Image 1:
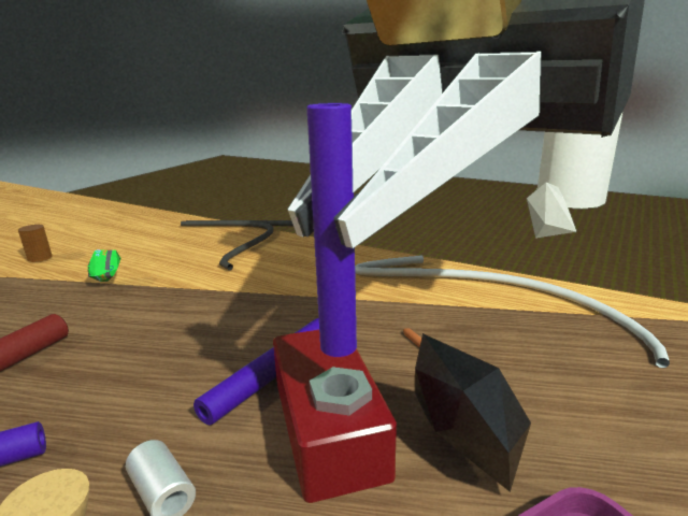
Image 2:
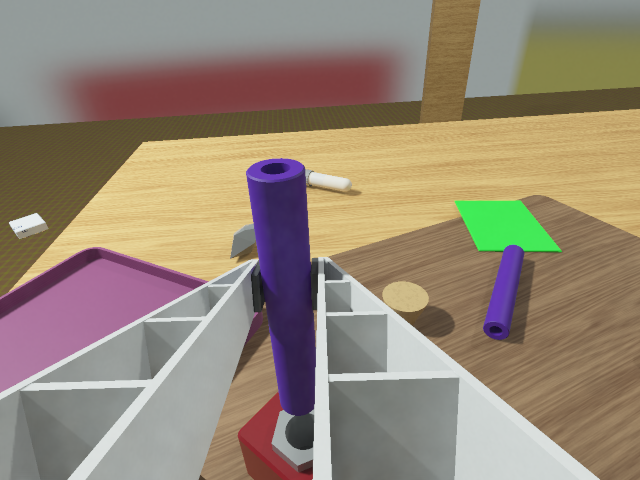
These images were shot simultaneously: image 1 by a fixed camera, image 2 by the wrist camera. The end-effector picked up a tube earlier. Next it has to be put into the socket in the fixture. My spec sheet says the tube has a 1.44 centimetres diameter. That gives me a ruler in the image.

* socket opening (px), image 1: [340, 385]
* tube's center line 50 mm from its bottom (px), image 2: [288, 296]
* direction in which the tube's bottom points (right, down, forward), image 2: [0.04, 0.84, 0.54]
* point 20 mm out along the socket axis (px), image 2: [301, 399]
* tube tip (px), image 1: [338, 346]
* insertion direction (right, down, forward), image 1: [0.02, 0.92, 0.40]

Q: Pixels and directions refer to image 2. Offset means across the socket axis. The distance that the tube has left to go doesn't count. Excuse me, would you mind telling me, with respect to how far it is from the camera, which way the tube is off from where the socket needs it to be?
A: Too far from the camera

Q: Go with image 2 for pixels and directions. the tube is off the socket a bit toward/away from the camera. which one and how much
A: away, 1.2 mm
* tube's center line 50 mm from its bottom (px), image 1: [333, 226]
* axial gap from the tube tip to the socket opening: 19.6 mm
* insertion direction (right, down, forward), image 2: [0.04, 0.84, 0.54]
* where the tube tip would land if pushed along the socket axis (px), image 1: [340, 387]
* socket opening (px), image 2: [304, 430]
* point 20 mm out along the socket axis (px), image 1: [338, 343]
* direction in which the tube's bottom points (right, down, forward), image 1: [0.02, 0.92, 0.40]
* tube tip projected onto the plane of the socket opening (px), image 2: [302, 427]
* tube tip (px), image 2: [299, 397]
